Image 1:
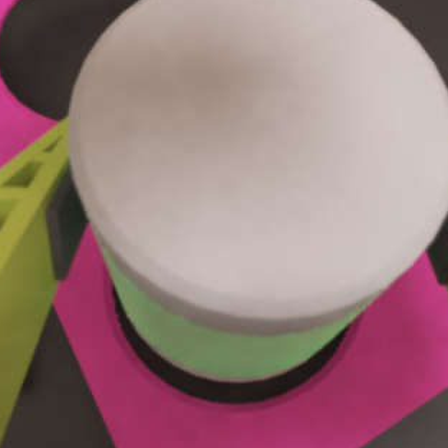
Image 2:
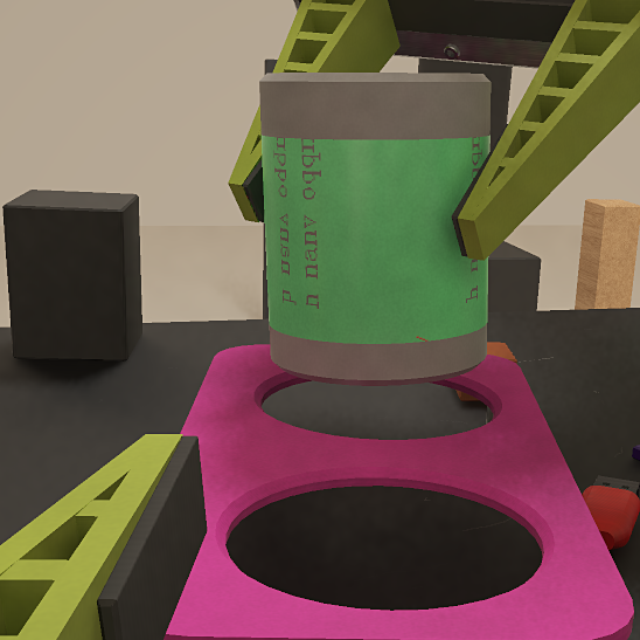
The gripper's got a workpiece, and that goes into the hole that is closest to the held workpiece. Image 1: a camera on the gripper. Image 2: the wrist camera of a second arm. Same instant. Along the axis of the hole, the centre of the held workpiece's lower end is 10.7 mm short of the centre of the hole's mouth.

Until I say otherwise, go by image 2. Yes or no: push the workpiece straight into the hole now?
No. Swing the workpiece's tail end 3 deg right and 2 deg closer to the camera, pivoting on its leading end. Then push it straight in.

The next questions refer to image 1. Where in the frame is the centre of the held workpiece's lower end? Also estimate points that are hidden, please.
(235, 254)

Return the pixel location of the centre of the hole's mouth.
(235, 268)

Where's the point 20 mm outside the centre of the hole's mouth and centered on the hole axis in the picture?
(234, 244)

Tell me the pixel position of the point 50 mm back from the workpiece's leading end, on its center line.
(253, 175)

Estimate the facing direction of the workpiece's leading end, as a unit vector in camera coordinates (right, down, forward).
[-0.07, 0.48, 0.88]

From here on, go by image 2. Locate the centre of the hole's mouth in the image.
(378, 397)

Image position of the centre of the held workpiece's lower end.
(379, 360)

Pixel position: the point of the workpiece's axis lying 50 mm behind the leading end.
(376, 172)

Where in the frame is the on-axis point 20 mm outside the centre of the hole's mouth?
(381, 326)

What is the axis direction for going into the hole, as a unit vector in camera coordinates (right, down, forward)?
[-0.06, 0.94, 0.32]

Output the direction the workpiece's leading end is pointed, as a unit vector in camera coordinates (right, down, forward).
[0.00, 0.96, 0.29]

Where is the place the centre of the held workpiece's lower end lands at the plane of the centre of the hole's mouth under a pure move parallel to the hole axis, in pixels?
(377, 397)

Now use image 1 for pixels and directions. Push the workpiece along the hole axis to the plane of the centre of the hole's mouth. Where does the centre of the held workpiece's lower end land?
(235, 266)

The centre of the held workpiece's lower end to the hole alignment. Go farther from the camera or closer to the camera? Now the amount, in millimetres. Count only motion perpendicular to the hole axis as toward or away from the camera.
0 mm
